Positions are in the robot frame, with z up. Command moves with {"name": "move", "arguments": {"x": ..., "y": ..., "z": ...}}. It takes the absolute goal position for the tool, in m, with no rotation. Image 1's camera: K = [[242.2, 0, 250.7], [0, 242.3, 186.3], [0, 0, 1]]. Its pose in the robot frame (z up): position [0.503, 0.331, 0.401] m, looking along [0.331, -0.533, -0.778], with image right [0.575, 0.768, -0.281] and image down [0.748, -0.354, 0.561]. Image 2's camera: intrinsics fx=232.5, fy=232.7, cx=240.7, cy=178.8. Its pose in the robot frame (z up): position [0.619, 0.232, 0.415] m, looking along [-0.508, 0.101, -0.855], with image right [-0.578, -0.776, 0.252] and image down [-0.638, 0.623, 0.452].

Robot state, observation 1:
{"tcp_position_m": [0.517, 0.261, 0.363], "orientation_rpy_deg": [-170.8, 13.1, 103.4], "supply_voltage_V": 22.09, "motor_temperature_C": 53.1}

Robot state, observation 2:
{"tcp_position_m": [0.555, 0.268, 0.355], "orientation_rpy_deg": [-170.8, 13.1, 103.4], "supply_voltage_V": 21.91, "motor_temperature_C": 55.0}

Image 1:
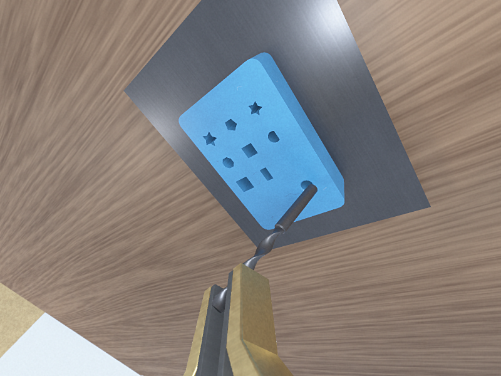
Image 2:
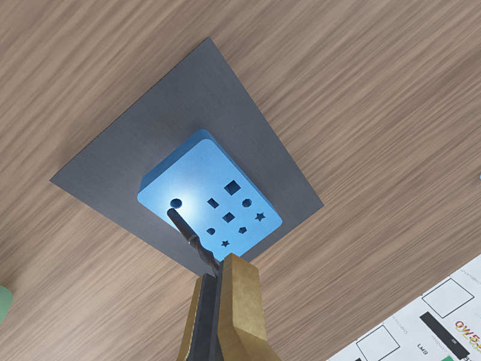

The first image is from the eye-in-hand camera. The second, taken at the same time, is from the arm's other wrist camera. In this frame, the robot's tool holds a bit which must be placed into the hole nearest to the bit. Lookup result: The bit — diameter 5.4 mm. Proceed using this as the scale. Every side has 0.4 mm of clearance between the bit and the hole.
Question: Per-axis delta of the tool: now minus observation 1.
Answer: [0.038, 0.007, -0.008]
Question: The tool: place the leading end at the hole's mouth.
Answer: {"name": "move", "arguments": {"x": 0.555, "y": 0.264, "z": 0.351}}
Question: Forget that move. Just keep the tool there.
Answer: {"name": "move", "arguments": {"x": 0.555, "y": 0.268, "z": 0.355}}
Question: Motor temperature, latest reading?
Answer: 55.0 C
